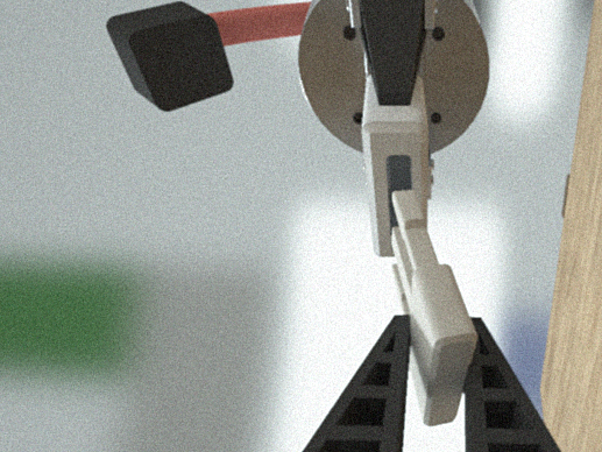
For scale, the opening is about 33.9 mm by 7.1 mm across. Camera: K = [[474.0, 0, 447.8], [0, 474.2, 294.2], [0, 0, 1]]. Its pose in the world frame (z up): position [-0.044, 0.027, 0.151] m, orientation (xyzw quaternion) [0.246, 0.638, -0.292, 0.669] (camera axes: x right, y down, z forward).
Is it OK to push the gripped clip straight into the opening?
Not yet. Tilt the gripped clip's rear end 11 deg left and 5 deg towards the camera, pivoting on its tip. Roll it 3 deg counterclockwise, as seen from its rear end. Then push it straight in.

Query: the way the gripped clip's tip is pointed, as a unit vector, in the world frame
[-0.10, -0.94, 0.33]

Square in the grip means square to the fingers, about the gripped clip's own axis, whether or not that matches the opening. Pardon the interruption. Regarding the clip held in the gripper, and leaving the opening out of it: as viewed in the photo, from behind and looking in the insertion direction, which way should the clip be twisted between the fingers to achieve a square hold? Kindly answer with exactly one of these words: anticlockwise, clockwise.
anticlockwise

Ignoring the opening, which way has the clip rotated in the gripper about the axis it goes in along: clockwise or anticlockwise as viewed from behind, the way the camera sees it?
clockwise

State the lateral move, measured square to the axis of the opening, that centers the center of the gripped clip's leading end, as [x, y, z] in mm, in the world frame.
[0.0, 0.0, 0.1]

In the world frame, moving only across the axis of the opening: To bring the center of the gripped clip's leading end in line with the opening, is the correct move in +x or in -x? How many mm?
0 mm

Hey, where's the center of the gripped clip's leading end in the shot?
[401, 233]

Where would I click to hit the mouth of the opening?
[400, 208]

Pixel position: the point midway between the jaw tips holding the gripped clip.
[437, 328]

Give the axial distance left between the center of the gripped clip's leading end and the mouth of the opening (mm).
12 mm

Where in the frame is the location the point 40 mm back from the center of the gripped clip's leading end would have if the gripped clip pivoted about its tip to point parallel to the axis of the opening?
[404, 348]

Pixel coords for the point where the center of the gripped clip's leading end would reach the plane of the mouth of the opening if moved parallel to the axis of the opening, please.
[401, 208]

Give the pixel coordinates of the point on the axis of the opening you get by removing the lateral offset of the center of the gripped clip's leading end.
[401, 233]

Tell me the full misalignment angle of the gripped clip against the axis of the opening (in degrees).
12 deg
